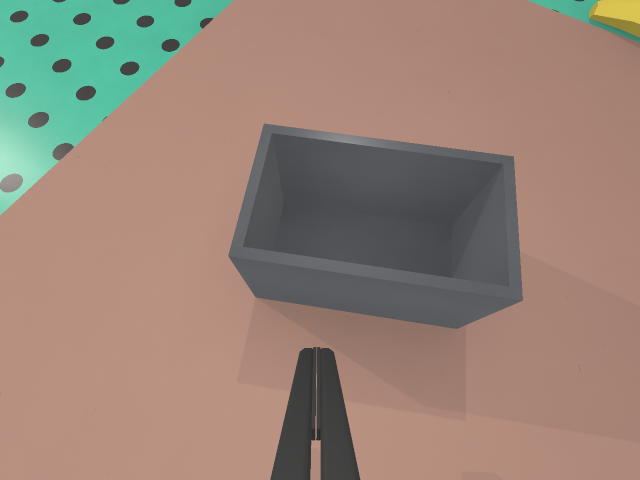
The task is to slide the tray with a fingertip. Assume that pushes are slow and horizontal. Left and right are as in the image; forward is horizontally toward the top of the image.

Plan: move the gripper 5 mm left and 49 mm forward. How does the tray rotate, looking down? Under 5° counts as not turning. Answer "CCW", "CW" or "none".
CW
